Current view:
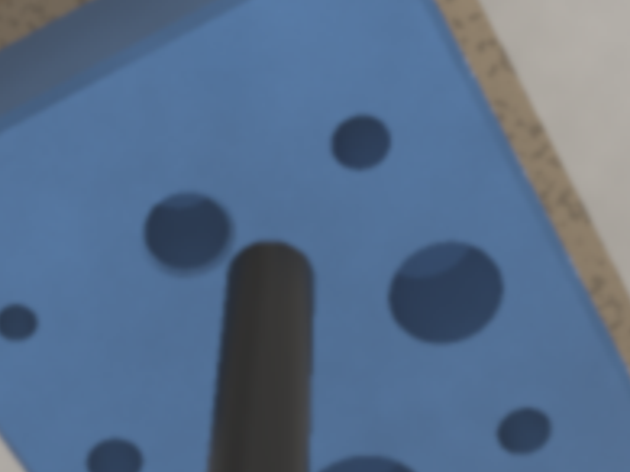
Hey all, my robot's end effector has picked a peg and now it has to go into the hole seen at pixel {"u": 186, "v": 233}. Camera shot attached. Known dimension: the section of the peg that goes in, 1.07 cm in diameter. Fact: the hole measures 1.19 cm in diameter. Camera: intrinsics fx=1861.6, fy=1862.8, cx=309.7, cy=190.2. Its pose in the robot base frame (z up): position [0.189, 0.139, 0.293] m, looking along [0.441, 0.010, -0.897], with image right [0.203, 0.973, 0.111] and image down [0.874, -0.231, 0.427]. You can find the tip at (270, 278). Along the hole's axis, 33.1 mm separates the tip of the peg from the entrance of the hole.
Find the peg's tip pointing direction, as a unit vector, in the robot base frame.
[-0.05, 0.14, -0.99]

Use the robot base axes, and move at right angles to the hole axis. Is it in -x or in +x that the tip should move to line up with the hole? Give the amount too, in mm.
8.1 mm +x

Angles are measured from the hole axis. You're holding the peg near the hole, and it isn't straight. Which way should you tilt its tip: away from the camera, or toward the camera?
away

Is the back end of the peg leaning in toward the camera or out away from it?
away

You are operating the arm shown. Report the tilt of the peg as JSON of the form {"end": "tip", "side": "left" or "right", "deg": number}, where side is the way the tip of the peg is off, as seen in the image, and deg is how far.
{"end": "tip", "side": "right", "deg": 8}

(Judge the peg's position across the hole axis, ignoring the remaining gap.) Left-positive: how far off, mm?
-9.8 mm

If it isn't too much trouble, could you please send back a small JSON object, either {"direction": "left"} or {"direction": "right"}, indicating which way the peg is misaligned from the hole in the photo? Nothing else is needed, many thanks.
{"direction": "right"}

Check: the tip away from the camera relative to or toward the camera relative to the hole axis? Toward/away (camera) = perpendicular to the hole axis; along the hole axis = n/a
toward

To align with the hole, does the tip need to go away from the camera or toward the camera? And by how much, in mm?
9.1 mm away

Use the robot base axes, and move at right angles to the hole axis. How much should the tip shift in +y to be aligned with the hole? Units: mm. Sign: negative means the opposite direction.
-10.6
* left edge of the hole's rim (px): (143, 240)
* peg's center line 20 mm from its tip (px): (264, 374)
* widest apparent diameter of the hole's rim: 86 px
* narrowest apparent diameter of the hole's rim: 77 px
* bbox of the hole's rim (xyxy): [143, 195, 229, 271]
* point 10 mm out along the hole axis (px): (190, 267)
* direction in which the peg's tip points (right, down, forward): [0.02, -0.49, 0.87]
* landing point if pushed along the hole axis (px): (248, 164)
